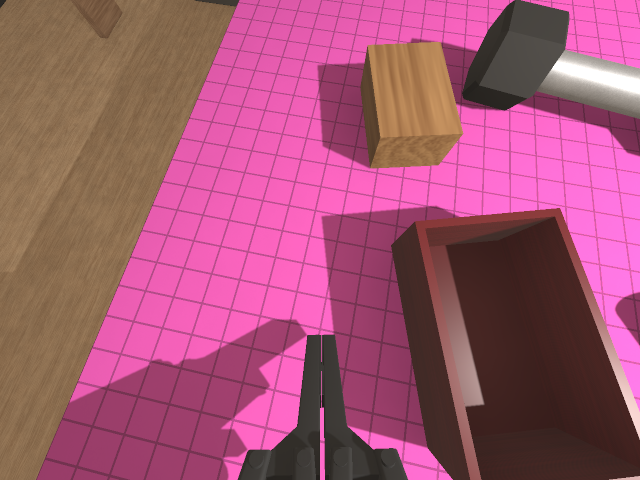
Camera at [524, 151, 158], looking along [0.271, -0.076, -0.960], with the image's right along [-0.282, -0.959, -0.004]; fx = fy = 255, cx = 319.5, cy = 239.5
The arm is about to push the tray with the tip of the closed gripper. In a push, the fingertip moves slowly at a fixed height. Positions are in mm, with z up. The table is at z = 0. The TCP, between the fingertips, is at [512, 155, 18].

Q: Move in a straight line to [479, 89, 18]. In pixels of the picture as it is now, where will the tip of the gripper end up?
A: [467, 368]

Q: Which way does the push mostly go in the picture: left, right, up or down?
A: right

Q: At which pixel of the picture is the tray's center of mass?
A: [485, 331]

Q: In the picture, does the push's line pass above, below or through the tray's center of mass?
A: Below it

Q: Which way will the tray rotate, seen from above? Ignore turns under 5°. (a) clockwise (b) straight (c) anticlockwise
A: c

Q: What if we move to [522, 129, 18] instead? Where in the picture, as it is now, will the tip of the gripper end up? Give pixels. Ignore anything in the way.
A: [361, 305]

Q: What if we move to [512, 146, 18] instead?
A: [337, 336]
